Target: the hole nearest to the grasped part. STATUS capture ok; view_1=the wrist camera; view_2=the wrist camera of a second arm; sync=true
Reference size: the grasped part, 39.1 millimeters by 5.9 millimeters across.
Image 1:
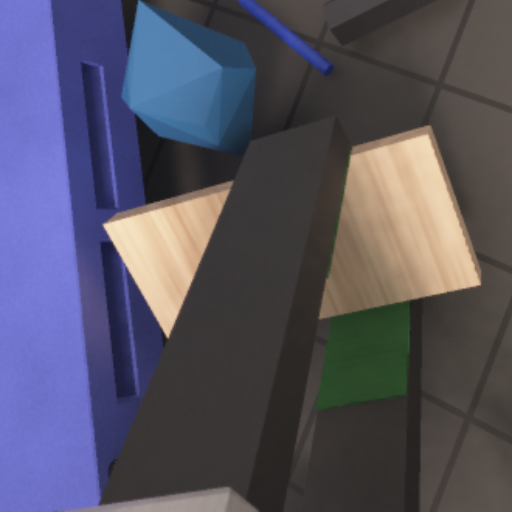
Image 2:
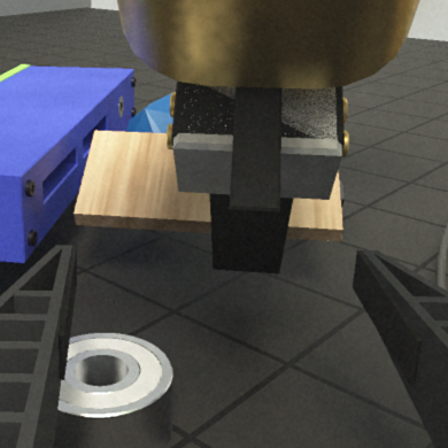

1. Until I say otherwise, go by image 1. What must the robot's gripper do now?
Swing the grasped part's rear end 2° toward the bottom of the picture, pivoting on its leading end. Turn it 28° clockwise, as seen from its rear end. Shift the grasped part 7 mm toward the bottom of the picture and 3 mm nearer to the camera. Then push it straight in.
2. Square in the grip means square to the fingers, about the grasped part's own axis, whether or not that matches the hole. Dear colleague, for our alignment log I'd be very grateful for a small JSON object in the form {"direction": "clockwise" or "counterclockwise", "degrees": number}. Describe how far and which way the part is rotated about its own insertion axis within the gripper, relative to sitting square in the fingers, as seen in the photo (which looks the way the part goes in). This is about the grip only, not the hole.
{"direction": "clockwise", "degrees": 16}
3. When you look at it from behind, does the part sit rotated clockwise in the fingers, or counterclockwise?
clockwise
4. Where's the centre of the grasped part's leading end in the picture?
[145, 283]
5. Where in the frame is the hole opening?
[120, 318]
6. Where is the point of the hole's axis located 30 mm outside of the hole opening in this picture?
[221, 298]
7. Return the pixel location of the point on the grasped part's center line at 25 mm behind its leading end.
[229, 262]
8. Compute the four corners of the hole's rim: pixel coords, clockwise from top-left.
[101, 241], [120, 239], [138, 394], [119, 403]
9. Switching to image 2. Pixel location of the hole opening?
[61, 172]
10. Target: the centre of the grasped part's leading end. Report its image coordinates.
[85, 175]
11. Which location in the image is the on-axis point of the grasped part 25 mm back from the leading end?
[157, 179]
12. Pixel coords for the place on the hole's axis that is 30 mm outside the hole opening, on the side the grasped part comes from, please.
[149, 177]
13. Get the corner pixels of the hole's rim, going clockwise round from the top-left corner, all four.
[76, 146], [77, 163], [44, 202], [43, 182]
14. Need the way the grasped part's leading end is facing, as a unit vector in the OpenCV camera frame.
[-0.99, -0.04, 0.16]
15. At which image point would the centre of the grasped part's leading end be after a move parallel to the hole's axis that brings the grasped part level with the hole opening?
[68, 174]
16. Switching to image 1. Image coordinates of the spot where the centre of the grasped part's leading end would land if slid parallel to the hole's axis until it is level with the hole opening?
[125, 287]
